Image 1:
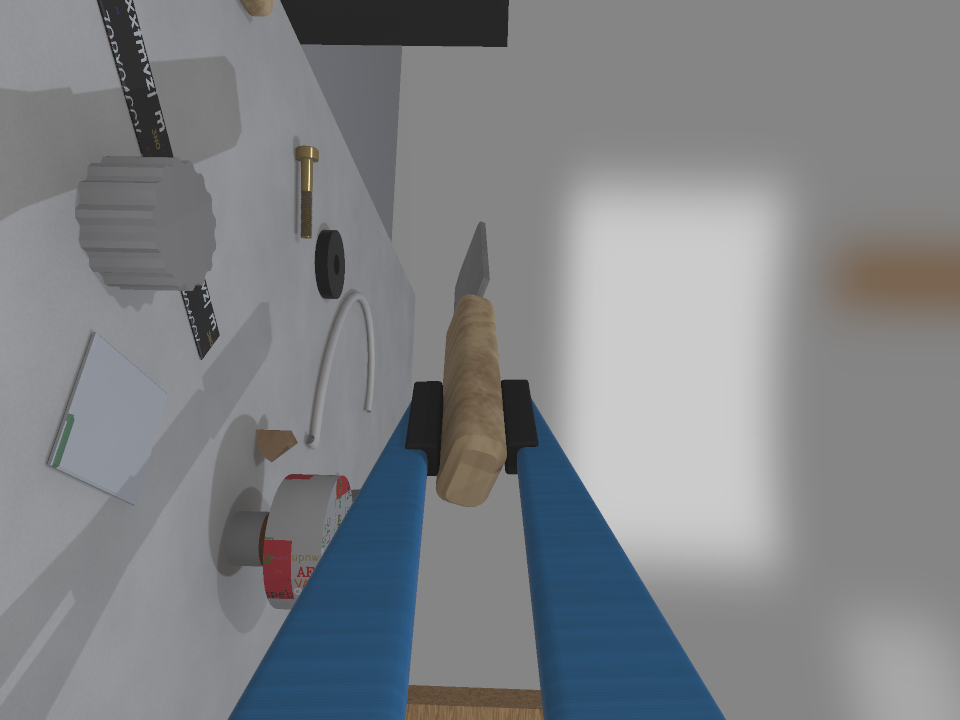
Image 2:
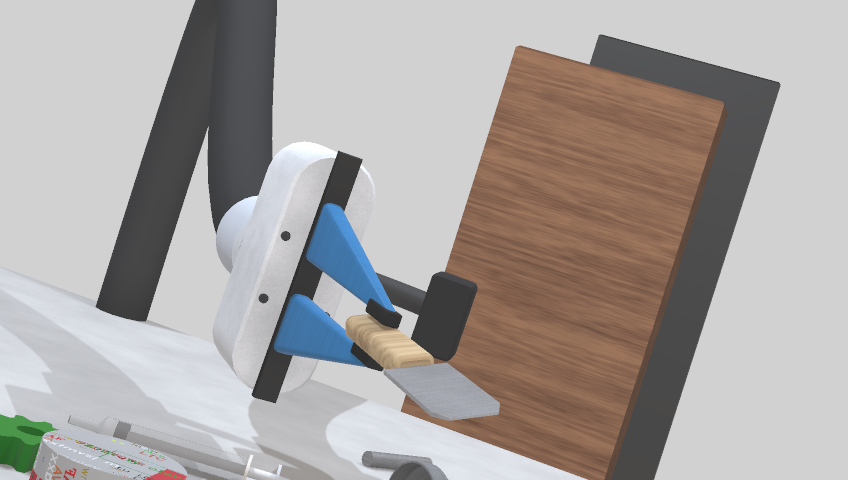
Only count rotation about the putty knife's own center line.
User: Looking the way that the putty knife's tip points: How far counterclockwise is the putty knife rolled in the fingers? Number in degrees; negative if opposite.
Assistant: -21
